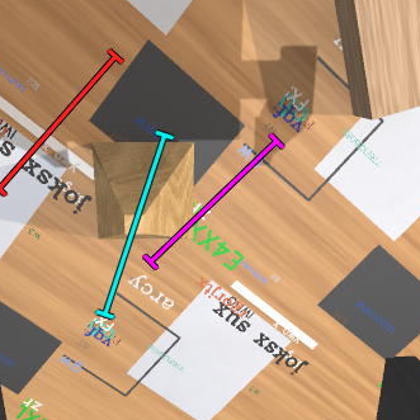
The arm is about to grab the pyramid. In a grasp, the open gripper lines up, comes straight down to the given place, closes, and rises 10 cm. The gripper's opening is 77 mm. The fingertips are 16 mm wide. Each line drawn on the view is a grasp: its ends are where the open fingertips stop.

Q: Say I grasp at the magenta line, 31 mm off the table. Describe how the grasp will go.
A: A finger catches its edge, and pushes it aside.
